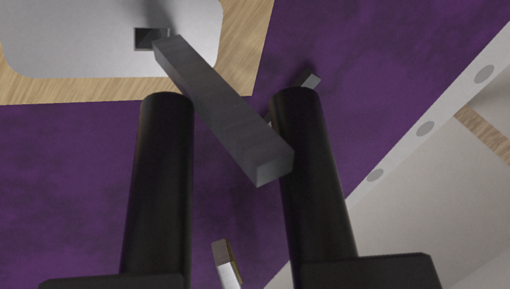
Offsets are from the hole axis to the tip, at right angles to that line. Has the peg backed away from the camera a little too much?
Yes

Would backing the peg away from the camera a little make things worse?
Yes

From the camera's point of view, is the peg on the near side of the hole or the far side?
The far side.

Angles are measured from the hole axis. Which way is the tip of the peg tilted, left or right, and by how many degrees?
Left, 12 degrees

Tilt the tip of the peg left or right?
Right

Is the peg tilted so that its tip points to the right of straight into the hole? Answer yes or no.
no

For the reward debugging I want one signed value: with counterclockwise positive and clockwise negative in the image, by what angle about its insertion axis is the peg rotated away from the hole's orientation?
11°

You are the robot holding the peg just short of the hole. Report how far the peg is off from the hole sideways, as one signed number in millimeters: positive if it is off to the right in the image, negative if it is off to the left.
+3.7 mm

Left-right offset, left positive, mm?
-3.7 mm

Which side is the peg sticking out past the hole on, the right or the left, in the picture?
right
